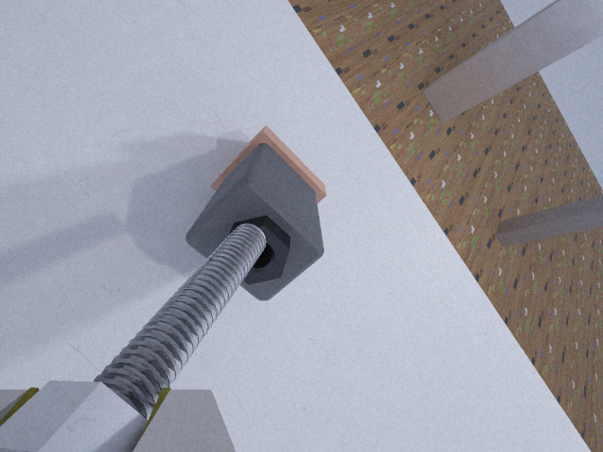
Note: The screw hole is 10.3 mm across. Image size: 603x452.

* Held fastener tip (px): (250, 238)
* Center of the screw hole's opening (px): (256, 256)
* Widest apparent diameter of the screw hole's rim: 32 px
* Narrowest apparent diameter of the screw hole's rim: 27 px
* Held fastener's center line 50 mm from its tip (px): (129, 388)
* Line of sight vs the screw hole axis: 31°
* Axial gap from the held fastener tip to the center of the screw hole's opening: 10.6 mm
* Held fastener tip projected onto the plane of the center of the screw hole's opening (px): (254, 223)
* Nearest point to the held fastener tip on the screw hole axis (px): (251, 274)
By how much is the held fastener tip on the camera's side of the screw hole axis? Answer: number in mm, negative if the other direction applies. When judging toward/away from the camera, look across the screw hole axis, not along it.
11.4
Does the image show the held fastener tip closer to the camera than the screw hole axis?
Yes
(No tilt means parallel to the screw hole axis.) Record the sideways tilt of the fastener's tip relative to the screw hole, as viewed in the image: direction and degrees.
Right, 13°
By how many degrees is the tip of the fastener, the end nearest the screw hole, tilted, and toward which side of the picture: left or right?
13° to the right
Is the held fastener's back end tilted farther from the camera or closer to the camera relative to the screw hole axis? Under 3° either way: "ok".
Farther
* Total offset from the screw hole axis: 11.8 mm
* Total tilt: 14°
